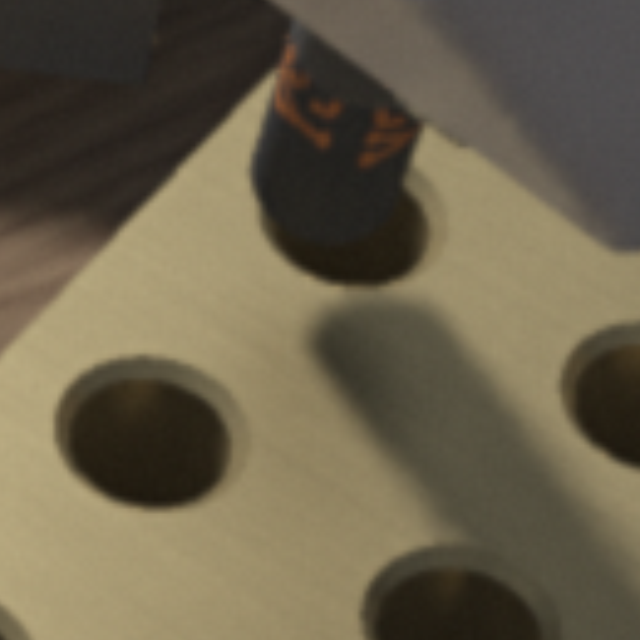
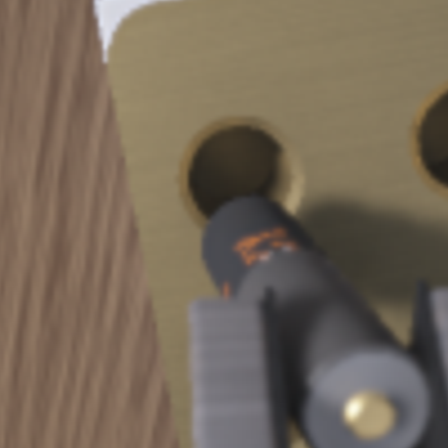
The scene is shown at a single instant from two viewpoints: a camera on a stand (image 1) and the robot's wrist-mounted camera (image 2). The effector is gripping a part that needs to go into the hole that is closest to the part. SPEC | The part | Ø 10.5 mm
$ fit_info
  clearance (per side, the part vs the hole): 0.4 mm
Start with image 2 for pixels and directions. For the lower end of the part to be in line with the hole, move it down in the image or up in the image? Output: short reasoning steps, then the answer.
Leading end at (250, 244), hole at (240, 180)
Gap along the axis ≈ 8.9 mm
Pushed straight in, it lands at (245, 231)
Its miss has a component of 51.6 px down in the image
Scale that way ≈ 9.28 px/mm
Offset = 51.6 / 9.28 = 5.6 mm
=> up

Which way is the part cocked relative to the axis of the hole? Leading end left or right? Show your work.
Leading end at (250, 244)
30 mm back along its center line: (321, 346)
If it were straight, that would be at (271, 304)
The difference has a component of 51.8 px right
At about 11.99 px/mm, that's 51.8 / 11.99 = 4.3 mm
Its back end leans asin(4.3 / 30) = 8° that way, so its leading end points left
=> left

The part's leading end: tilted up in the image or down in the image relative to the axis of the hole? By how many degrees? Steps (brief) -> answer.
Leading end at (250, 244)
30 mm back along its center line: (321, 346)
If it were straight, that would be at (271, 304)
The difference has a component of 44.6 px down in the image
At about 11.8 px/mm, that's 44.6 / 11.8 = 3.8 mm
Its back end leans asin(3.8 / 30) = 7° that way, so its leading end points up in the image
=> 7° up
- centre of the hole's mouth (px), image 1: (353, 216)
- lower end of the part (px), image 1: (323, 179)
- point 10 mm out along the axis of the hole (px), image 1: (374, 125)
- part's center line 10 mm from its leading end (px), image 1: (347, 108)
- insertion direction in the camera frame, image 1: [-0.04, 0.62, 0.78]
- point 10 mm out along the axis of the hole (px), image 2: (245, 191)
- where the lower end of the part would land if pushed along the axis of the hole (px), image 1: (305, 260)
